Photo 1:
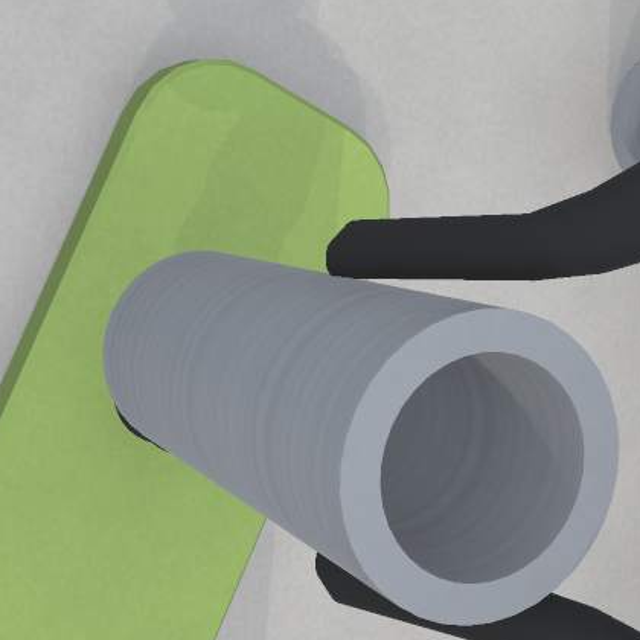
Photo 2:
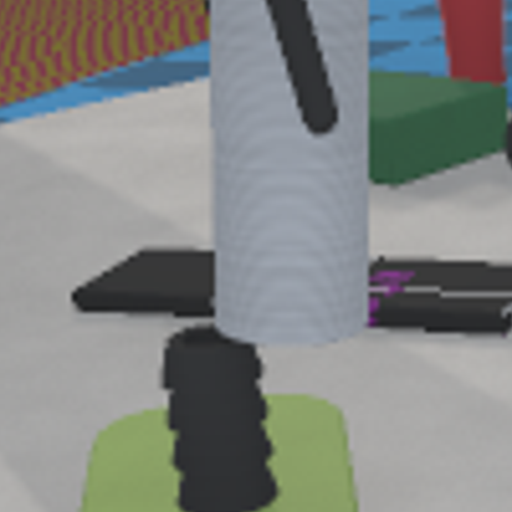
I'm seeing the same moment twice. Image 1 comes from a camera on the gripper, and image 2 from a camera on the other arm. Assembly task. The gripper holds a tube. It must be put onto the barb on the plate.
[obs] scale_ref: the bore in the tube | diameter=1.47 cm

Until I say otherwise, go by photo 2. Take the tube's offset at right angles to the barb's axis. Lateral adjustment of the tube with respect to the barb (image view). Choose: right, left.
Left
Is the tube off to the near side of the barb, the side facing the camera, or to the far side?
near
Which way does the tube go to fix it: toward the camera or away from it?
Away from the camera, 5 mm.
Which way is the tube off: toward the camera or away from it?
Toward the camera, 5 mm.
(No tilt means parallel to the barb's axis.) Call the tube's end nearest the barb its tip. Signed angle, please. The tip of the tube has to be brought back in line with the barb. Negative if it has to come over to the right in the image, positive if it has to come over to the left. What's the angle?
-6°
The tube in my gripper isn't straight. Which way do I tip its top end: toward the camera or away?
Toward the camera.
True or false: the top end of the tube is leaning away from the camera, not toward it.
True
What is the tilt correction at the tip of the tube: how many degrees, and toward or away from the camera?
2° away from the camera
